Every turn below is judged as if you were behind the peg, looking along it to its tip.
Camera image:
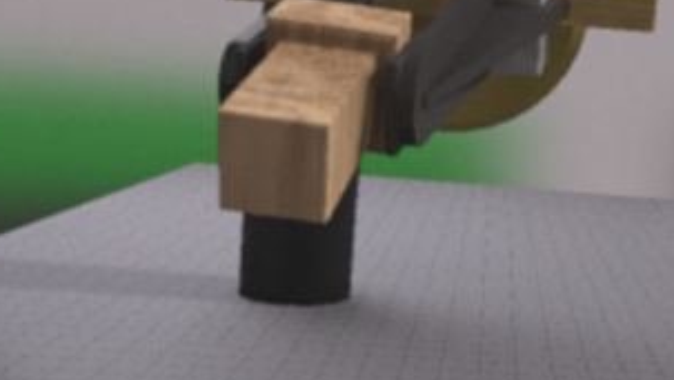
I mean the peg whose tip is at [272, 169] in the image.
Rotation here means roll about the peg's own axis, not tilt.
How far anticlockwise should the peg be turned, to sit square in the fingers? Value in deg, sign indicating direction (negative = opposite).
-5
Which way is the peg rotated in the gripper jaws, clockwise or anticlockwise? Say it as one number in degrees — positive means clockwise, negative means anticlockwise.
-5
